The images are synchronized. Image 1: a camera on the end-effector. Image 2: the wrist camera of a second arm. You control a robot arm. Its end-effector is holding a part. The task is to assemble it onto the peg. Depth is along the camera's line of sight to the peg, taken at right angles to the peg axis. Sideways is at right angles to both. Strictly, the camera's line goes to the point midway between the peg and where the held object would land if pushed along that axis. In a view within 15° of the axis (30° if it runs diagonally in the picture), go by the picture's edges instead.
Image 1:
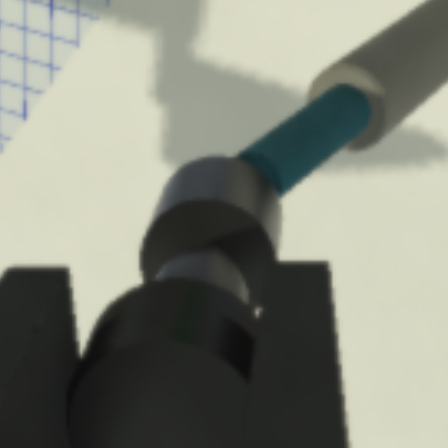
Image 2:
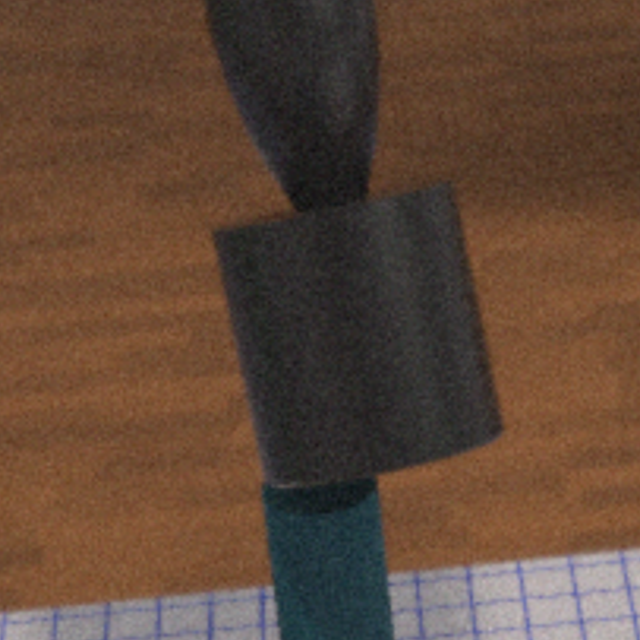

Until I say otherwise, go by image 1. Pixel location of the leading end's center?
[220, 215]
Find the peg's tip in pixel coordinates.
[253, 180]
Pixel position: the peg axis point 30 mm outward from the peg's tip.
[136, 270]
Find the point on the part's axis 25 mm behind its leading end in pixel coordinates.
[202, 288]
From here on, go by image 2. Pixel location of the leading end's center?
[385, 458]
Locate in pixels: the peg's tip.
[319, 485]
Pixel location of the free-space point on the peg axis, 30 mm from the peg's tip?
[271, 78]
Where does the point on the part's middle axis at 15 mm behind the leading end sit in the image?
[339, 239]
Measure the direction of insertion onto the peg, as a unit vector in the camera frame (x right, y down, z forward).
[0.08, 0.87, 0.49]
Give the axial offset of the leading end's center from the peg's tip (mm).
3
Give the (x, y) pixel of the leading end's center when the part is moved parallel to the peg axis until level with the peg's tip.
[389, 499]
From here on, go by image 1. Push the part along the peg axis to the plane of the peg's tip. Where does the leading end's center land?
[231, 207]
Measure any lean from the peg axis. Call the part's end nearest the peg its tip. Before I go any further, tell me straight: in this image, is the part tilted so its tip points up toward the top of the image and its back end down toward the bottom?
Yes
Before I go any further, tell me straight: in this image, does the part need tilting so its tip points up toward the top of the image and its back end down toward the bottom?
No
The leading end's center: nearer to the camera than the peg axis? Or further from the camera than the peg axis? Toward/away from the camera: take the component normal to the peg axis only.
further
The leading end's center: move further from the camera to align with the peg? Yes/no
no
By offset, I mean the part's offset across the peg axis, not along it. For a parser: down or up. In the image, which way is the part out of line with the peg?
down
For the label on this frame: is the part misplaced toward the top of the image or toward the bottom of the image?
Bottom
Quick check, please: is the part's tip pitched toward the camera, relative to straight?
No
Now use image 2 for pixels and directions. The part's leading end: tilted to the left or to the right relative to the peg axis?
right
